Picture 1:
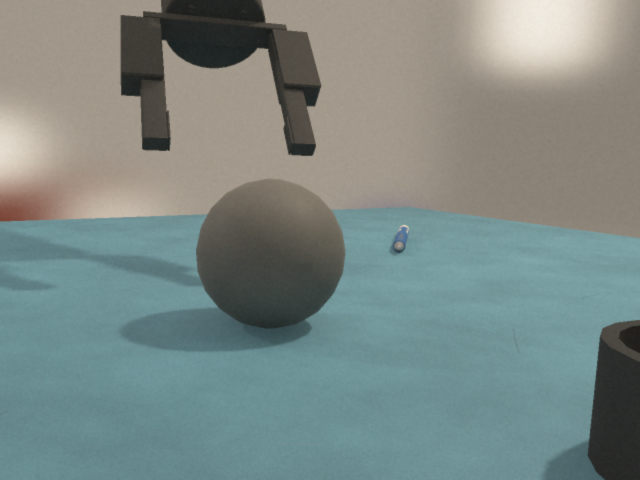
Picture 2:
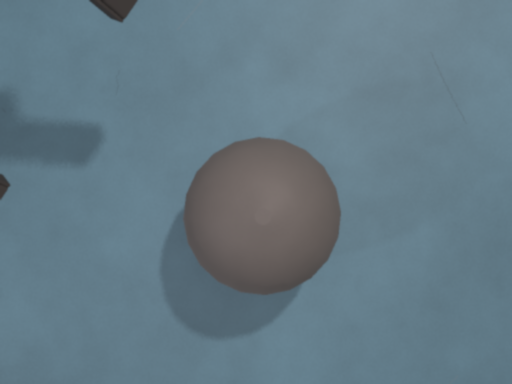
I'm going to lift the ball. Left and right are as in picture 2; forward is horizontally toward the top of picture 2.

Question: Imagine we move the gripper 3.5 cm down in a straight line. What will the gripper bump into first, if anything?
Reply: Nothing
